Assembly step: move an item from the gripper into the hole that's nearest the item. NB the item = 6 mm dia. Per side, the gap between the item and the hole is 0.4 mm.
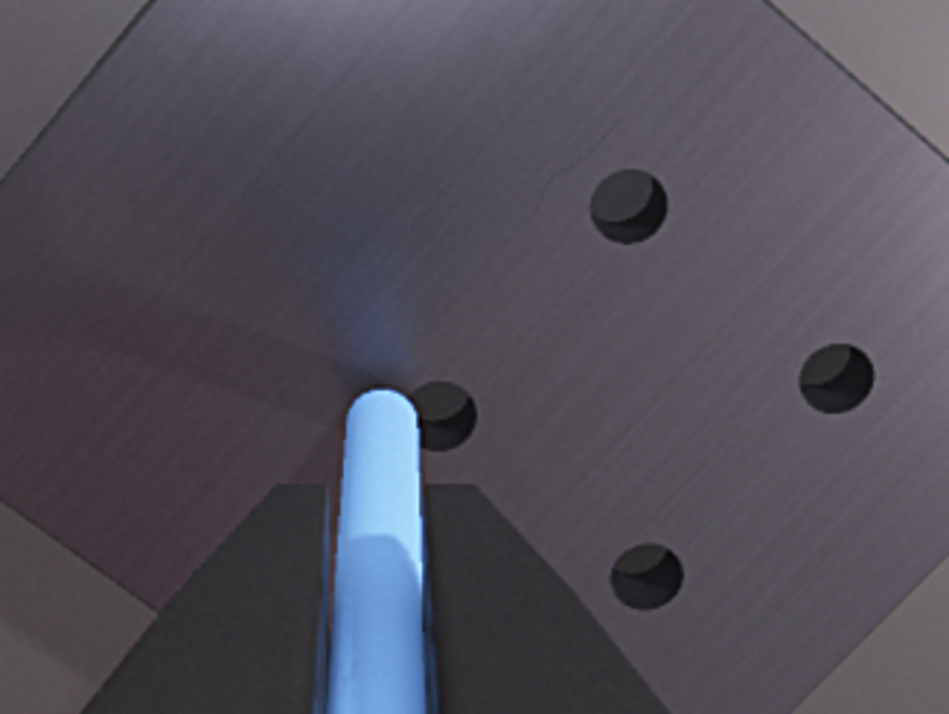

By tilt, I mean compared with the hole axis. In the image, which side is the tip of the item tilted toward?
Right
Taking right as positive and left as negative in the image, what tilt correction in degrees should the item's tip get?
-2°
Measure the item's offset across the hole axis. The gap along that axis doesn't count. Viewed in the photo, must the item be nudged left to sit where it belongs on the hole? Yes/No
No
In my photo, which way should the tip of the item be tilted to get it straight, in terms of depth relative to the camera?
Toward the camera
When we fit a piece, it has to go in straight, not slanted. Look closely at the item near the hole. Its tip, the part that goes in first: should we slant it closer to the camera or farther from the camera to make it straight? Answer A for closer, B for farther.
A
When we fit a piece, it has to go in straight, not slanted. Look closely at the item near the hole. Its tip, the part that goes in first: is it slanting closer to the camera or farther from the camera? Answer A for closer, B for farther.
B
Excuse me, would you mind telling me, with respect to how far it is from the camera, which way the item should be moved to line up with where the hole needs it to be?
Farther from the camera
